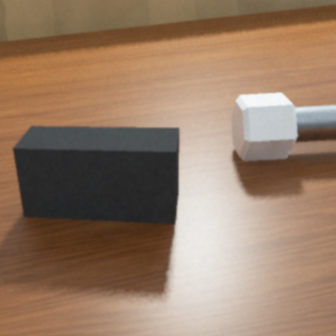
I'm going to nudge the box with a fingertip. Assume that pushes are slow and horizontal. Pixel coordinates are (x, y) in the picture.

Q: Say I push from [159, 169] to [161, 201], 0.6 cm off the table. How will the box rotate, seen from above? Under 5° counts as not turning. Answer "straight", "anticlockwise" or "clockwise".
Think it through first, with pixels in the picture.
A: In the picture, it goes mostly down.
The center of mass is at [100, 173]. Projected to the push's height, it's at [101, 196].
The push's line passes right of the center of mass.
Pushing down, right of the center of mass, turns it clockwise.
Answer: clockwise
